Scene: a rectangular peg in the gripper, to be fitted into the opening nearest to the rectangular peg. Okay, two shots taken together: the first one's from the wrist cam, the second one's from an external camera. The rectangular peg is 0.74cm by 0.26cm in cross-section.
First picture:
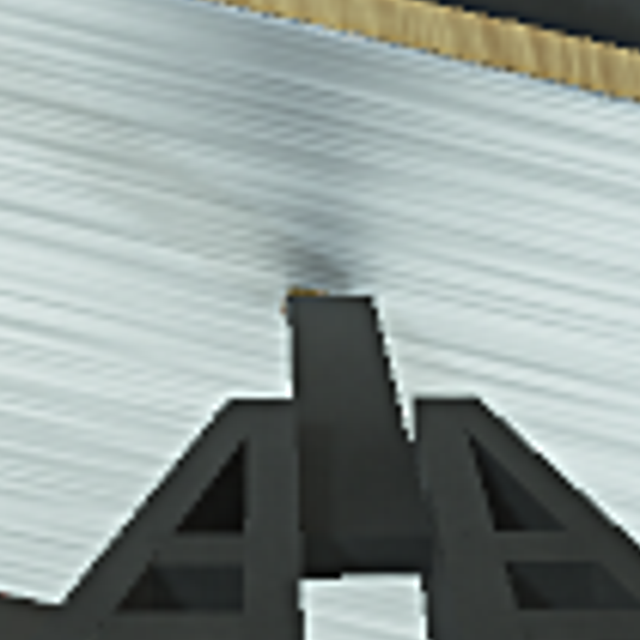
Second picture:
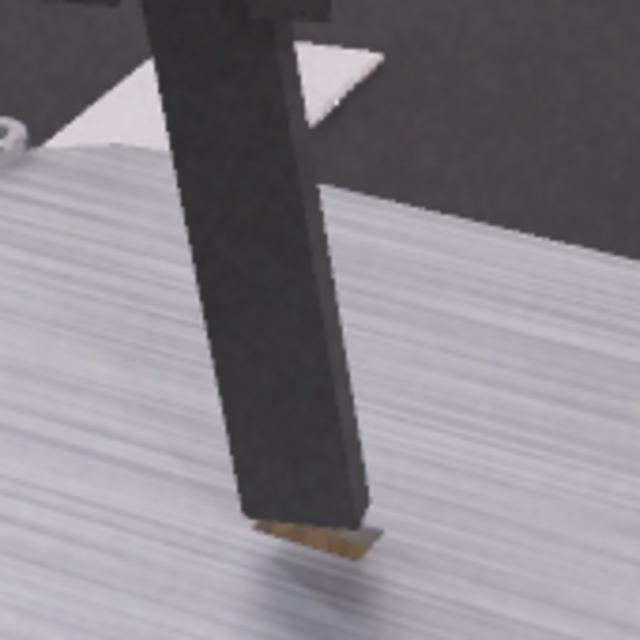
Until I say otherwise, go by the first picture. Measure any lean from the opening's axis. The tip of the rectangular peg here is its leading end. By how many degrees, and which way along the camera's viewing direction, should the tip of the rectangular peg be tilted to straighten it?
5° toward the camera
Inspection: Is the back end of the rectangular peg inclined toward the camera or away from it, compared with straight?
The back end is inclined 5° toward the camera.
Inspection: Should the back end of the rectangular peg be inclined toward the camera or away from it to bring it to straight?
The back end should be inclined 5° away from the camera.
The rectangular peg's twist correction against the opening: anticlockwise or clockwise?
The twist correction is clockwise.
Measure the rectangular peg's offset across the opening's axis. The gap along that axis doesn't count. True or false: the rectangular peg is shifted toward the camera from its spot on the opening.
True
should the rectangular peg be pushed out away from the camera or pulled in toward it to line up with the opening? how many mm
pushed out away from the camera, 1 mm
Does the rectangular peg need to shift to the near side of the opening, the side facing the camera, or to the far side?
far
